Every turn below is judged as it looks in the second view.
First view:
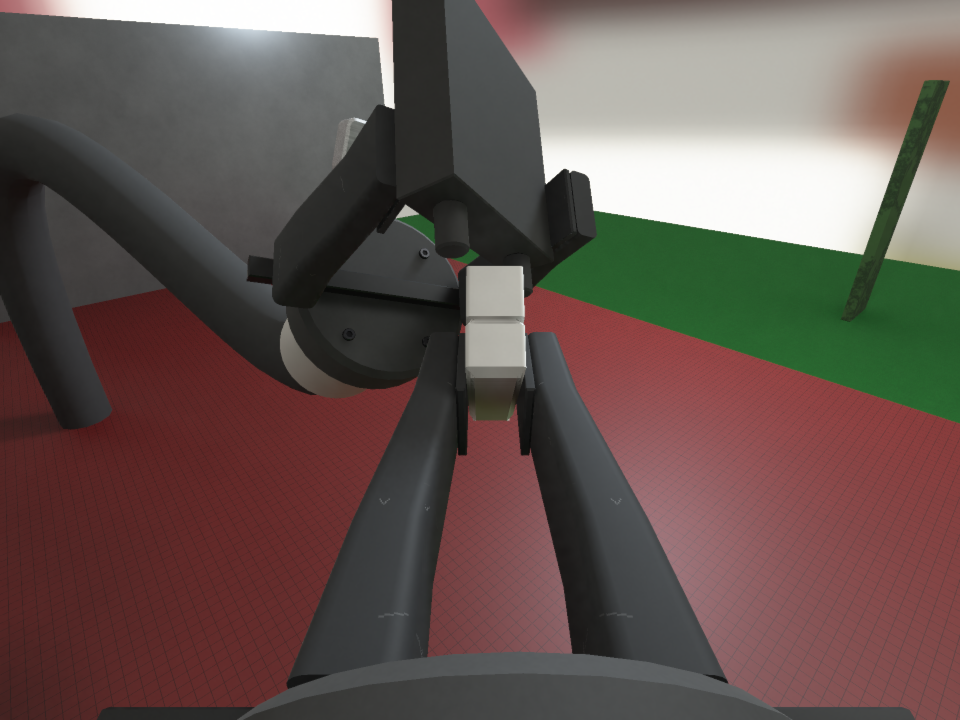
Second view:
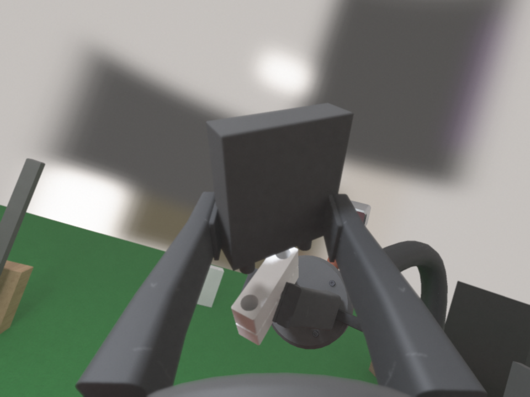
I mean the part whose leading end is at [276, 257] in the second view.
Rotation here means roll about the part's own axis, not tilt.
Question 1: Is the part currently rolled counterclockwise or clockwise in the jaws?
Counterclockwise
